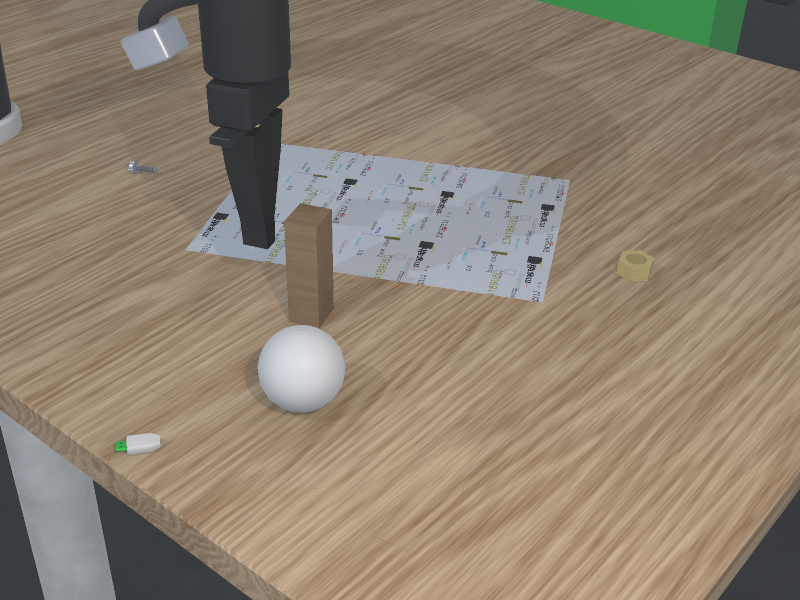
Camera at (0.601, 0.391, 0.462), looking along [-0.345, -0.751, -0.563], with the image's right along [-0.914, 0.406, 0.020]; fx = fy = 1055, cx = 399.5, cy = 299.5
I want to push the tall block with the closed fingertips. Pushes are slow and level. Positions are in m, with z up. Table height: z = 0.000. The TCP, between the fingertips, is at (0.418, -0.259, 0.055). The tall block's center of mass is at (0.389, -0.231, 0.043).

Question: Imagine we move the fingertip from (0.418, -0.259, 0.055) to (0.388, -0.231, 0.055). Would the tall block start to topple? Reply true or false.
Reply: true
